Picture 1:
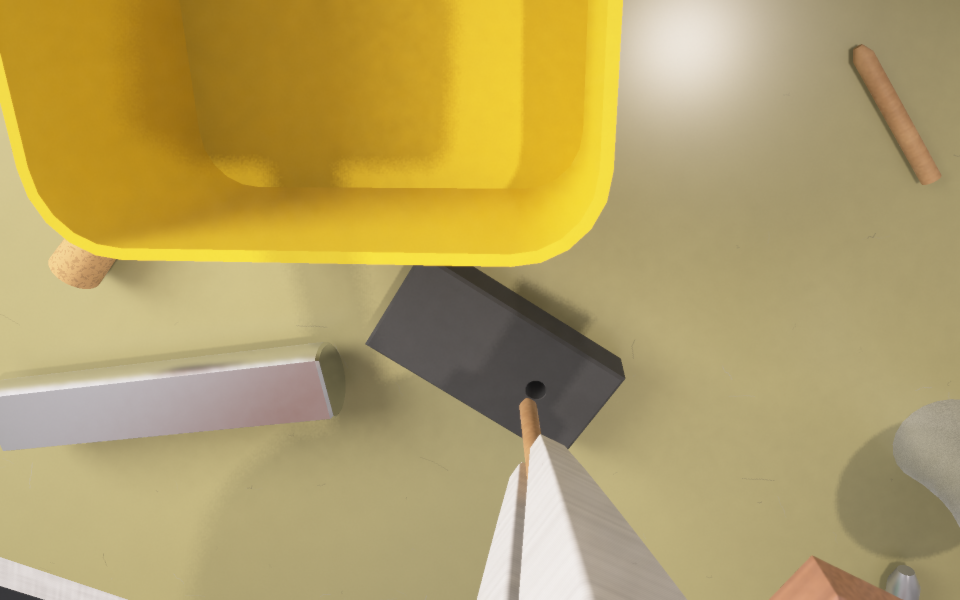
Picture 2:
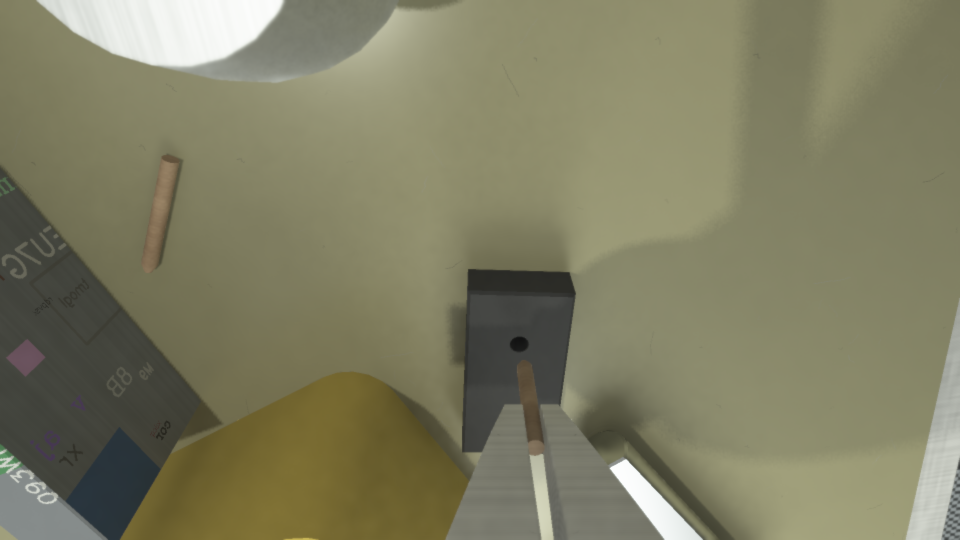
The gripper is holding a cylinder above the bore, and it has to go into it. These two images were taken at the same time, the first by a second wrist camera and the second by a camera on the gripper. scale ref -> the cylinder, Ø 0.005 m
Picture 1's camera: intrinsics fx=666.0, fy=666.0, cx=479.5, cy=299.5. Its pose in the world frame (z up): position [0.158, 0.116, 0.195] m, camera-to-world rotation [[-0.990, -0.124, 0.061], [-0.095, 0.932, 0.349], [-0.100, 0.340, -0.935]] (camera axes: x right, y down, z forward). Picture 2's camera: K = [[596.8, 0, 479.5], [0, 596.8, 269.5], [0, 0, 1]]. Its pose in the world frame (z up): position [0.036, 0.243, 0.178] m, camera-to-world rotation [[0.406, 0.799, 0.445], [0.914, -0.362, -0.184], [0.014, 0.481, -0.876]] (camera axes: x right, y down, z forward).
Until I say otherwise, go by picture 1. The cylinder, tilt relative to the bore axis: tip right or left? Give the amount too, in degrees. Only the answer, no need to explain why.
Left, 6°
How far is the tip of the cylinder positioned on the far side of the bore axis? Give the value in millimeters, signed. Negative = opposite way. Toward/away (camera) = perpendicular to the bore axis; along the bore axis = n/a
0
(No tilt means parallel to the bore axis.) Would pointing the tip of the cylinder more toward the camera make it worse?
Yes
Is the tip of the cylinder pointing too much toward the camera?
Yes
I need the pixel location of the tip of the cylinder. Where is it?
(527, 401)
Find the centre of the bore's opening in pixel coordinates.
(535, 390)
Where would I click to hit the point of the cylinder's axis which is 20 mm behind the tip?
(532, 440)
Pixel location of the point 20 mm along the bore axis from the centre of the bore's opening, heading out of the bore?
(534, 424)
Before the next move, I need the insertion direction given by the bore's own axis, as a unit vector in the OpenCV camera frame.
[0.10, -0.34, 0.93]
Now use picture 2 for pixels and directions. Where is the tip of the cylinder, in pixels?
(523, 362)
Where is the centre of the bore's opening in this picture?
(519, 344)
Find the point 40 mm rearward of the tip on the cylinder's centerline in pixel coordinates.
(534, 442)
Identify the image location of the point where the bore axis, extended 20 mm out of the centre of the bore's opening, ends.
(524, 383)
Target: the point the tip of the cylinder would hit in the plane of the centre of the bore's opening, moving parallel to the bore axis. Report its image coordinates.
(522, 349)
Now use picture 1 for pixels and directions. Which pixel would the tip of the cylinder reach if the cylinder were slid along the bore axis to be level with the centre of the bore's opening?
(528, 389)
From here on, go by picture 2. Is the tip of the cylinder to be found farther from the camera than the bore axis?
Yes
